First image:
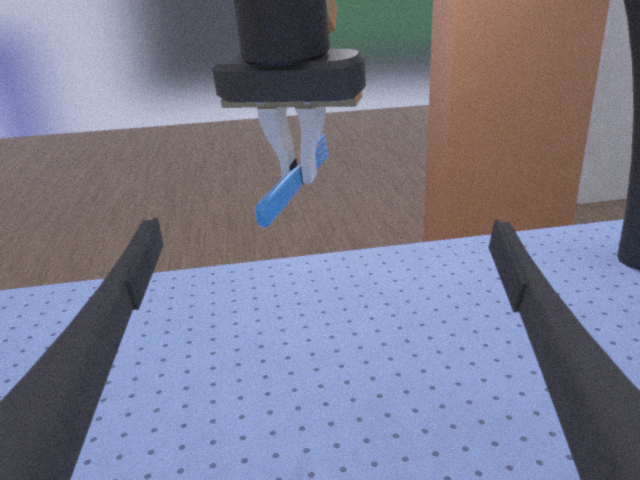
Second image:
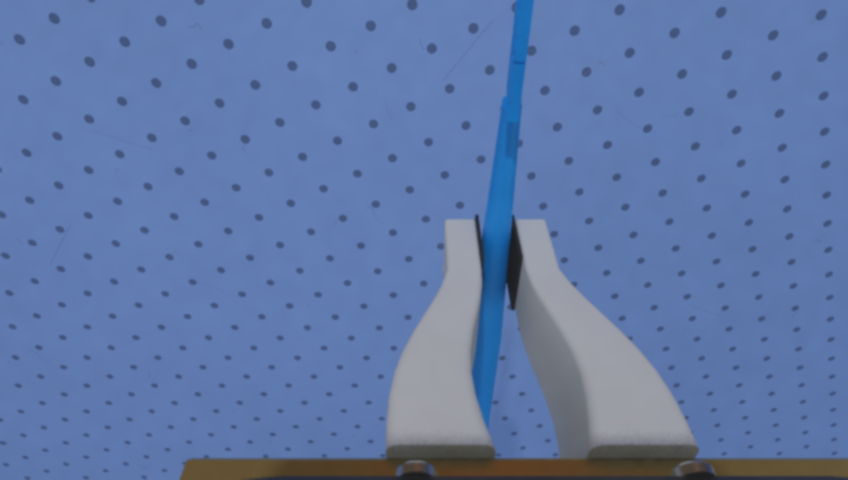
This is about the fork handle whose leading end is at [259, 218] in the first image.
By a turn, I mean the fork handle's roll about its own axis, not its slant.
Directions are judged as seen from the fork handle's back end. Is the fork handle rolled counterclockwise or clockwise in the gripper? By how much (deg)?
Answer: clockwise, 7°
